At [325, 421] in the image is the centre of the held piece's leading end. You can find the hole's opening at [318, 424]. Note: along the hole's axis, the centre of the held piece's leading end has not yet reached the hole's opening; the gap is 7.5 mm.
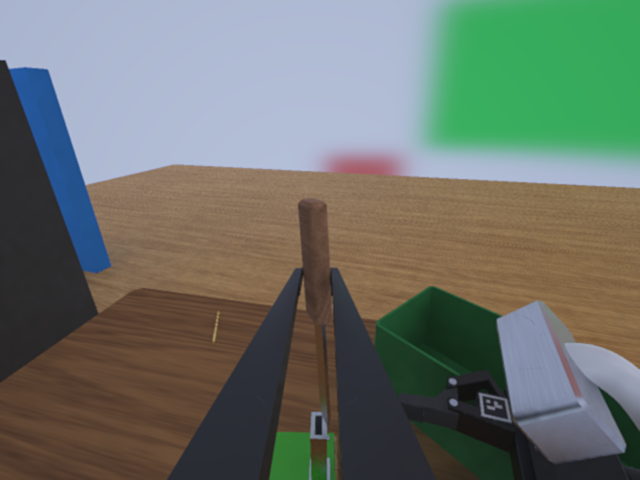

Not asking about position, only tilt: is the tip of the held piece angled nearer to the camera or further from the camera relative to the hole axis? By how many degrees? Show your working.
Tip at [325, 421]
50 mm back along its center line: [321, 355]
If it were straight, that would be at [325, 356]
The difference has a component of 1.1 px further from the camera
At about 1.11 px/mm, that's 1.1 / 1.11 = 1.0 mm
Its back end leans asin(1.0 / 50) = 1° that way, so its tip points nearer to the camera
Final answer: 1° nearer
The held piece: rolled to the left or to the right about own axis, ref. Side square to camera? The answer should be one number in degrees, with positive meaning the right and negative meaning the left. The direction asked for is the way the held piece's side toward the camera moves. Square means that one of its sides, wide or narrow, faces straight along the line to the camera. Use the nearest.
21
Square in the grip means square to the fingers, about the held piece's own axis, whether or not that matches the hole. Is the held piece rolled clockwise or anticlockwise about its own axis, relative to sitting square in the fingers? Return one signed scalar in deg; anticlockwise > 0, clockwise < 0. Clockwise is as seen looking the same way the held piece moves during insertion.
24
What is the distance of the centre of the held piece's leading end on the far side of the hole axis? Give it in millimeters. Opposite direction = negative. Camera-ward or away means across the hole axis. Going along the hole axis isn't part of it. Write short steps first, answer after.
Tip at [325, 421], hole at [318, 424]
Gap along the axis ≈ 7.5 mm
Pushed straight in, it lands at [325, 430]
Its miss has a component of 5.6 px nearer to the camera
Scale that way ≈ 1.35 px/mm
Offset = 5.6 / 1.35 = 4.1 mm
Final answer: -4.1
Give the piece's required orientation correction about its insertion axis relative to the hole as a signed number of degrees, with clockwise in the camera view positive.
24°
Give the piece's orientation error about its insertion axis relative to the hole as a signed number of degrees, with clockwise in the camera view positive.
-24°
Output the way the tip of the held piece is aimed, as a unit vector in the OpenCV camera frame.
[0.06, 0.96, 0.28]
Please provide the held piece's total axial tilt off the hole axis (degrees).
3
